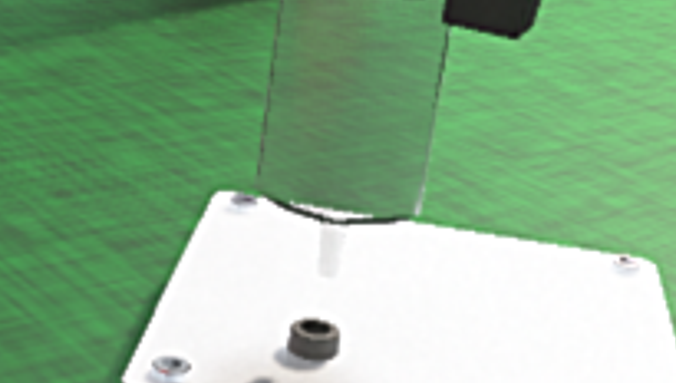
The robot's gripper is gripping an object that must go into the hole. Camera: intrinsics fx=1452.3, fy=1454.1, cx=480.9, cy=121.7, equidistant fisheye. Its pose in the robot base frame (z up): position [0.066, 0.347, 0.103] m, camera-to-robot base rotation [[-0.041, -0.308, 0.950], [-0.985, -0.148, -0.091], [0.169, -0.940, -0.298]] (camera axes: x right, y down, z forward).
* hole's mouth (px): [315, 327]
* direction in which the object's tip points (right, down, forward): [-0.17, 0.94, 0.30]
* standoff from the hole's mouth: 7.3 mm
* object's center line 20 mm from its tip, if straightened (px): [347, 134]
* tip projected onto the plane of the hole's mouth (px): [320, 322]
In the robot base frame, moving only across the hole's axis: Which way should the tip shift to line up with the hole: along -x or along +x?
-x
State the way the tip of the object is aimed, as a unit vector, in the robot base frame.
[0.00, 0.00, -1.00]
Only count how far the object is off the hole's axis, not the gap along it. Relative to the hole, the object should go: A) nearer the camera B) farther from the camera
A
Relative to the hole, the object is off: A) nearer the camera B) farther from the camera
B
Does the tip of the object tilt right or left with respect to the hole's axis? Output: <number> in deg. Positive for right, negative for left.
0.0
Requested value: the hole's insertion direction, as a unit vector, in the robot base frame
[0.00, 0.00, -1.00]
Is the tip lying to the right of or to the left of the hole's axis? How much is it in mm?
right, 0.5 mm
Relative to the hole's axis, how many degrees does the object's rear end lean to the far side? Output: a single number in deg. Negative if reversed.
0.0
